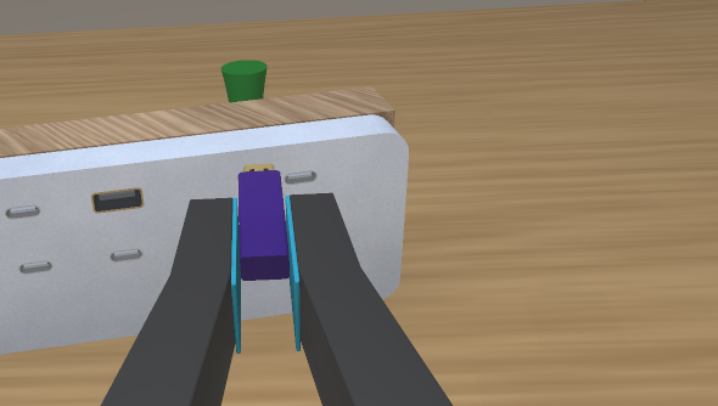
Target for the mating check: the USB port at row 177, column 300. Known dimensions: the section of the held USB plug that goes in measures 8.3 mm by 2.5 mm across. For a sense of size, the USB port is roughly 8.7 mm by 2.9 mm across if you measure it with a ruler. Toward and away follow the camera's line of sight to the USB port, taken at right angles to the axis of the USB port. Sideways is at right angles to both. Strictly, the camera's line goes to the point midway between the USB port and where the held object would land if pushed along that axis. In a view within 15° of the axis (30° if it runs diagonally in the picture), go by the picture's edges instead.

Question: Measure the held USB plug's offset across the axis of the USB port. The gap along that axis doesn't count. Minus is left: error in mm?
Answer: -9.0 mm

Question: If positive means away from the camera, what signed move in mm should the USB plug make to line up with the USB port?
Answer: +10.8 mm

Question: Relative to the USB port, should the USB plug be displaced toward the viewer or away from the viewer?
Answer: Away from the viewer

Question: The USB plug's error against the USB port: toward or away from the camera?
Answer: Toward

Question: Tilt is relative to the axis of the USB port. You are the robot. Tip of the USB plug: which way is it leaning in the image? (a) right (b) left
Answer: a

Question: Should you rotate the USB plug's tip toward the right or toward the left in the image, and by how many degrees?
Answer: Toward the left, 10°

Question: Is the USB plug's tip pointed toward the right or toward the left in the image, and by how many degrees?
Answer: Toward the right, 10°
